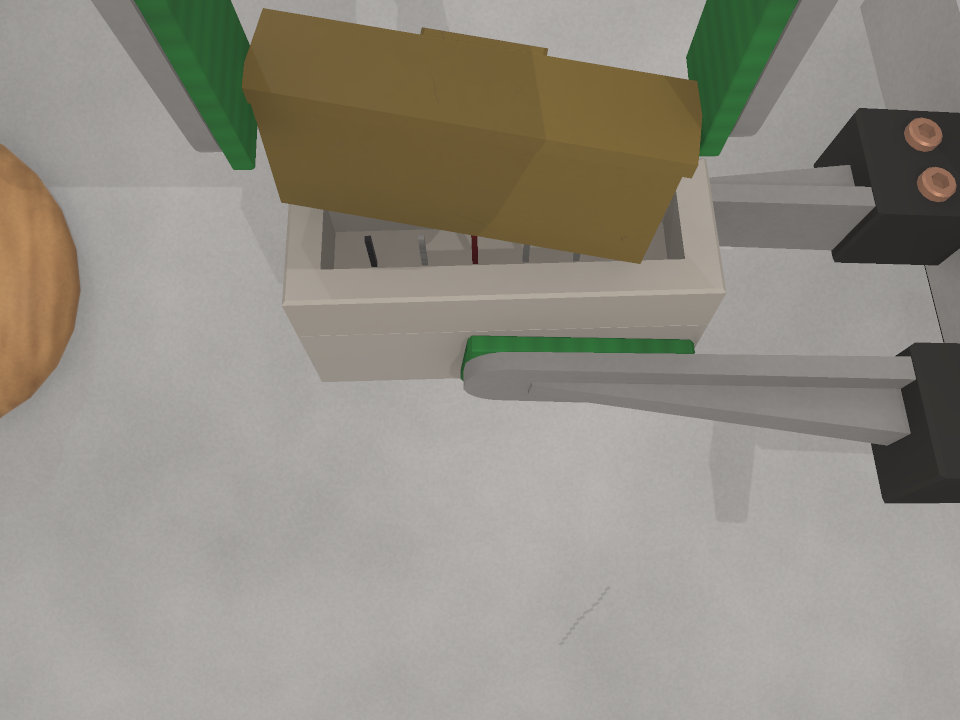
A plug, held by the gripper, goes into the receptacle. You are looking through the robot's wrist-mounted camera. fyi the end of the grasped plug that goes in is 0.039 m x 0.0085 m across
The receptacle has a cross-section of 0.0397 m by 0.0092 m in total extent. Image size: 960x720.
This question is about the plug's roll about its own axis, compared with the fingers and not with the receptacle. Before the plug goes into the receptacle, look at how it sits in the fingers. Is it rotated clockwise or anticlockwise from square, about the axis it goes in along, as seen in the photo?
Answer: It's rotated clockwise from square.
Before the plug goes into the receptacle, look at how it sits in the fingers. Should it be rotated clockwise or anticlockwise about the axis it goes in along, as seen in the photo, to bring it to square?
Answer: It should be rotated anticlockwise.
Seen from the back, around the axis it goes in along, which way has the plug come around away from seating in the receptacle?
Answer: Clockwise
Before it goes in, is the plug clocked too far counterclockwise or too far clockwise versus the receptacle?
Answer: clockwise
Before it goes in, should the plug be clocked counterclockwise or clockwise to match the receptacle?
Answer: counterclockwise
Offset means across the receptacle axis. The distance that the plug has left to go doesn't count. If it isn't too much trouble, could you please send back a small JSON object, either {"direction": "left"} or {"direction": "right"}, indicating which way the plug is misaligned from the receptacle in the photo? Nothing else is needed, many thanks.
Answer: {"direction": "left"}
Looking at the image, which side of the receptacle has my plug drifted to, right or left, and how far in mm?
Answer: Left, 4 mm
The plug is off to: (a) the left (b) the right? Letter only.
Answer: a
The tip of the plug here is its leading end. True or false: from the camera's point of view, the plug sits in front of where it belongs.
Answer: False
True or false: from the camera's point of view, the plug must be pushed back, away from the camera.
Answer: False
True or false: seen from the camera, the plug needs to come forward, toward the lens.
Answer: True
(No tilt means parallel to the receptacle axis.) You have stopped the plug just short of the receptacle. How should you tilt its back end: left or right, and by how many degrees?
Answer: Left, 4°
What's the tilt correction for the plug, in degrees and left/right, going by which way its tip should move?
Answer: 4° right
